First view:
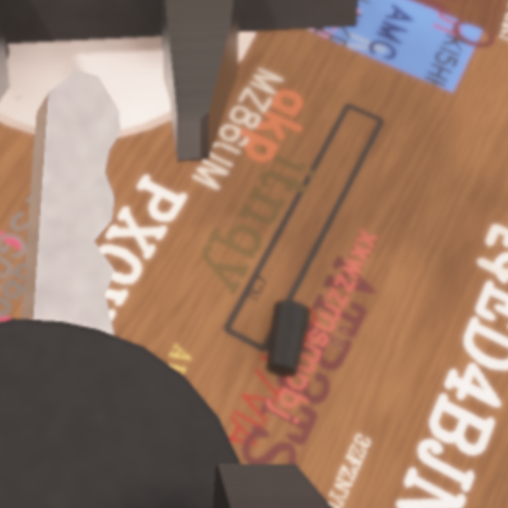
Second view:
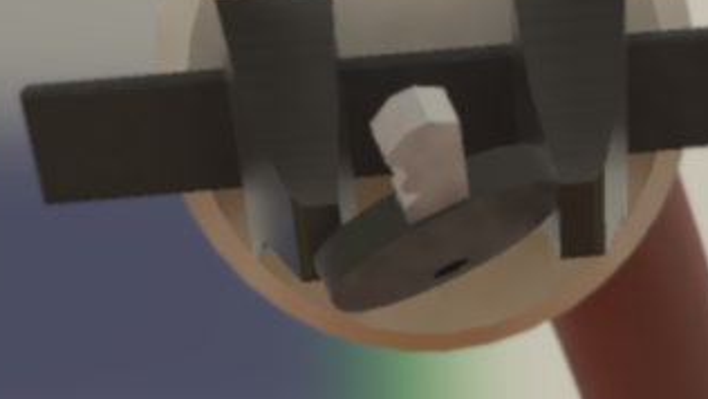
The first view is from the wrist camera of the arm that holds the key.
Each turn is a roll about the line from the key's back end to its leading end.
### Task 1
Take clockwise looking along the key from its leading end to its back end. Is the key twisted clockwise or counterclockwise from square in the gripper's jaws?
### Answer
counterclockwise

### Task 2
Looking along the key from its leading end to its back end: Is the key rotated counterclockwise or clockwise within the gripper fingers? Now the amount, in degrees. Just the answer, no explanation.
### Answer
counterclockwise, 20°

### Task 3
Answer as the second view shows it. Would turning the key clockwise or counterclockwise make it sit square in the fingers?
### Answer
clockwise

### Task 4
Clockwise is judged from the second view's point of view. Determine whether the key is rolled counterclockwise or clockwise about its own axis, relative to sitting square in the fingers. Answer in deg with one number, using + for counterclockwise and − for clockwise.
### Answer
+20
